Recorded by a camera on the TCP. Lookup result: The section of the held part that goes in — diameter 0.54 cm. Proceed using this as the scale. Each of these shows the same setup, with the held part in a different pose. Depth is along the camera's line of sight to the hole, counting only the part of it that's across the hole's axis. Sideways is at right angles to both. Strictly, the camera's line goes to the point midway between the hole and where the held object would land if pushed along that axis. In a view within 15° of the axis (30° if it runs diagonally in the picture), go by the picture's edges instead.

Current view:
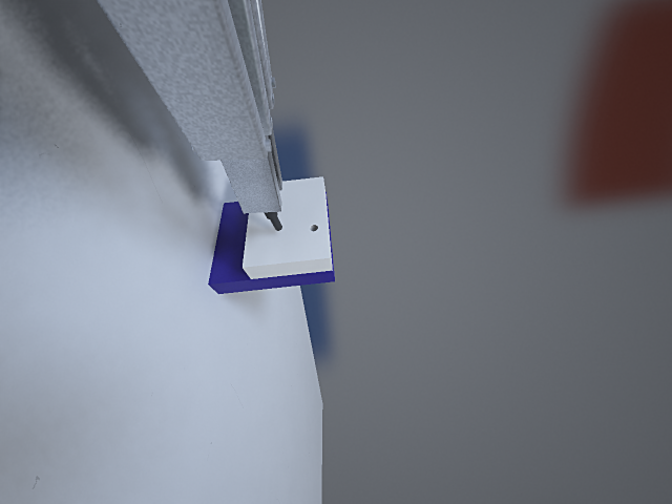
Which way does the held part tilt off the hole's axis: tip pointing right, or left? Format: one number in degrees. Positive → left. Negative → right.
-4
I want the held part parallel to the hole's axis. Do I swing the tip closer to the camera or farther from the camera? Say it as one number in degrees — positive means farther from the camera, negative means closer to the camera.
-1
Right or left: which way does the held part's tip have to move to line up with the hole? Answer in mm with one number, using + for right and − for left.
23.2
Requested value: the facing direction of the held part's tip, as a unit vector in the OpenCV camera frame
[0.13, 0.50, 0.86]

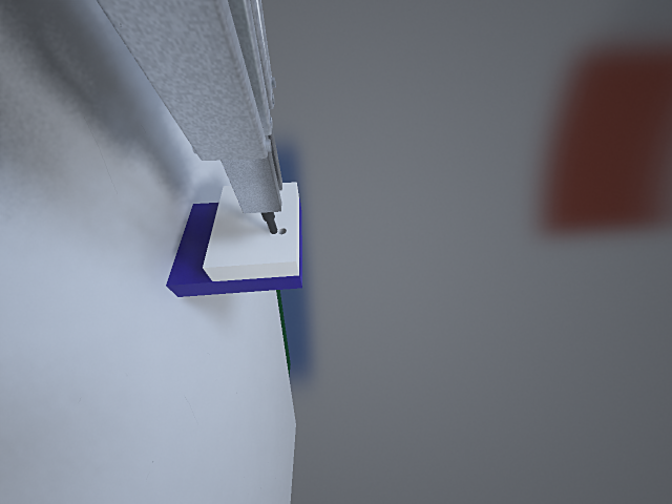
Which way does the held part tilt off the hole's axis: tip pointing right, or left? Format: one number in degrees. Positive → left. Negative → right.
-2
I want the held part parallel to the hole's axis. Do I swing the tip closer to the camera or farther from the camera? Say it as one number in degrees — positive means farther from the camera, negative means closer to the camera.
-1
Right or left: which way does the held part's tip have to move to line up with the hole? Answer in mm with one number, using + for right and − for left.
5.2
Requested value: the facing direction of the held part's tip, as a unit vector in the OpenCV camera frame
[0.04, 0.56, 0.83]

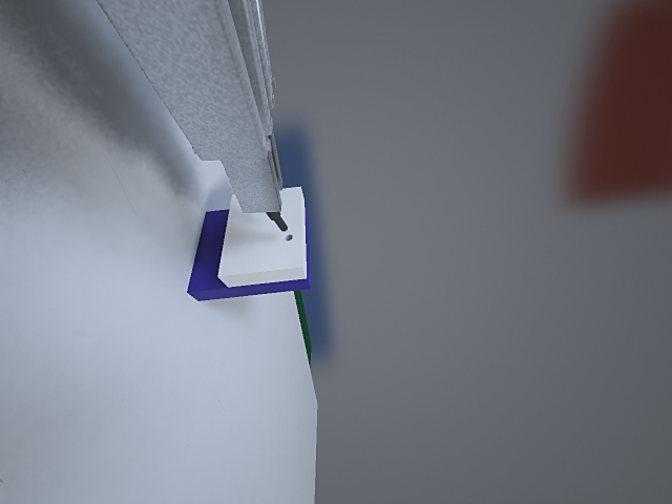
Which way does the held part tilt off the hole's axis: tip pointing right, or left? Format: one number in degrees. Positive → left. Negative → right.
-10
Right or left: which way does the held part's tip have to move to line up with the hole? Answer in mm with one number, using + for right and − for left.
0.4
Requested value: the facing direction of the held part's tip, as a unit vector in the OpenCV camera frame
[0.26, 0.51, 0.82]

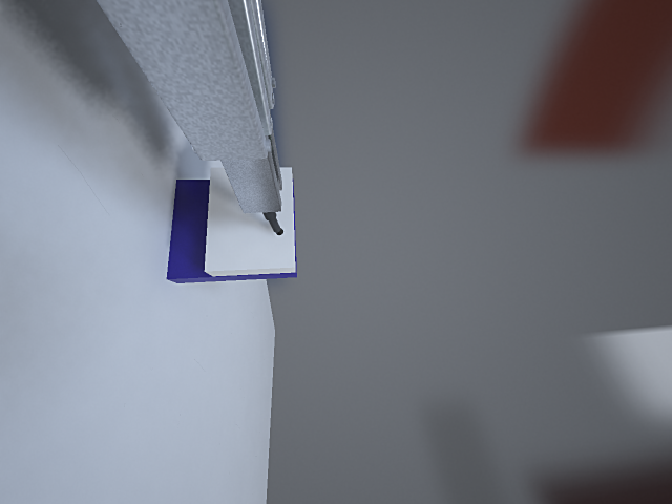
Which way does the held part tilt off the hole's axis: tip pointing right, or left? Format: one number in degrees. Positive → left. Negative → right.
-7
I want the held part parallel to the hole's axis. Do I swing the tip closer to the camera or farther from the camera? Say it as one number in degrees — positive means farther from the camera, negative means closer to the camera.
19
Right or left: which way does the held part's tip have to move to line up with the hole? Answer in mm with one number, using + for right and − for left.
1.1
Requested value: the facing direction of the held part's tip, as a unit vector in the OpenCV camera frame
[0.10, 0.53, 0.84]

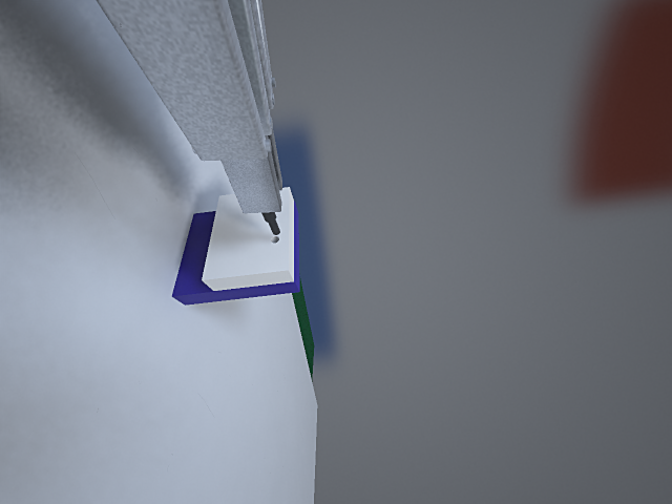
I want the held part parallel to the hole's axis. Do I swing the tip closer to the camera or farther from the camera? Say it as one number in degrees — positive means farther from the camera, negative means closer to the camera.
3
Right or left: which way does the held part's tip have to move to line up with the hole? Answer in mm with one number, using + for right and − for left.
-3.1
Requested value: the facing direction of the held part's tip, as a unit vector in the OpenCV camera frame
[0.09, 0.58, 0.81]

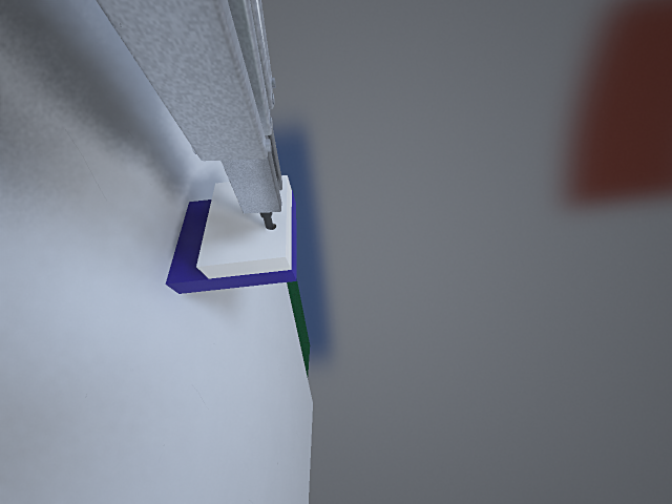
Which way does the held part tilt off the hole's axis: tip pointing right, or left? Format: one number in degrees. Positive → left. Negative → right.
6
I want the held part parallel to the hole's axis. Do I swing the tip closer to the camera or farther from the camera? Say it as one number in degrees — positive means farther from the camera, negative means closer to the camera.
-7
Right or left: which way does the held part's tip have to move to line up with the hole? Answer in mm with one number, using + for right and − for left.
1.6
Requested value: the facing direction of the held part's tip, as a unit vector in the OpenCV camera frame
[-0.08, 0.48, 0.87]

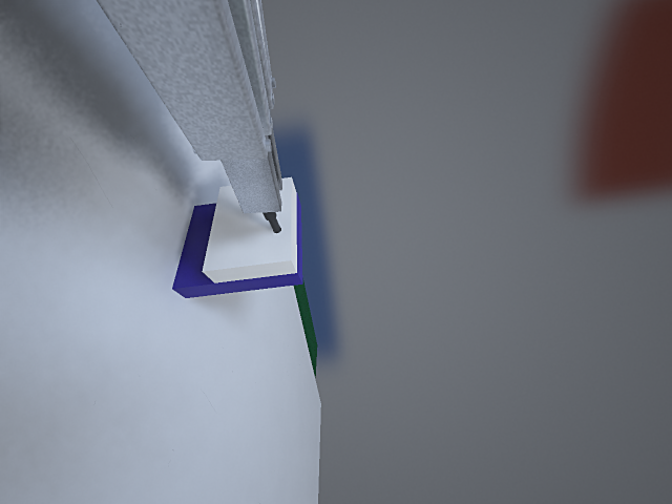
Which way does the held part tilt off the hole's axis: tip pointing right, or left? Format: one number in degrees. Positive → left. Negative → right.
0
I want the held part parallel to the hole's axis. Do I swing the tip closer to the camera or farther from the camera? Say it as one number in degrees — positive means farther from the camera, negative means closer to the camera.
0
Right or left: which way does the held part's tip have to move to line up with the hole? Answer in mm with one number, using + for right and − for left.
0.0
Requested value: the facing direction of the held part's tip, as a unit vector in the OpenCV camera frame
[0.10, 0.53, 0.84]

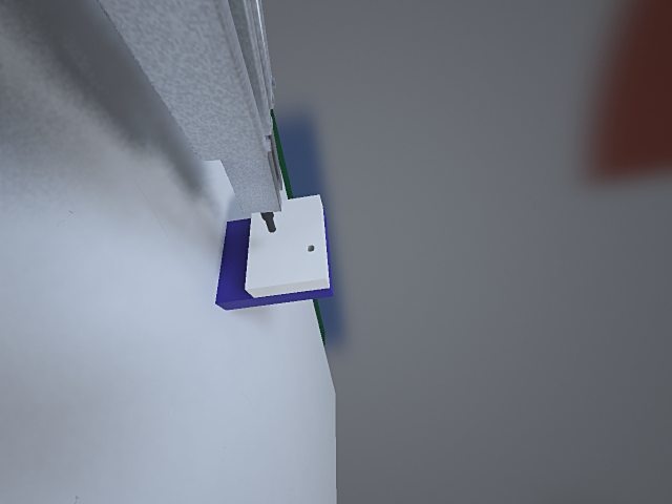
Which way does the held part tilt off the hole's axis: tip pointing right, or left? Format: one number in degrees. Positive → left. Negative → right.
8
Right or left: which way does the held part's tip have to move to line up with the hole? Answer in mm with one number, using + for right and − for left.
18.7
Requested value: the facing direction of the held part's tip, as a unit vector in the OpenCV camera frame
[-0.01, 0.54, 0.84]
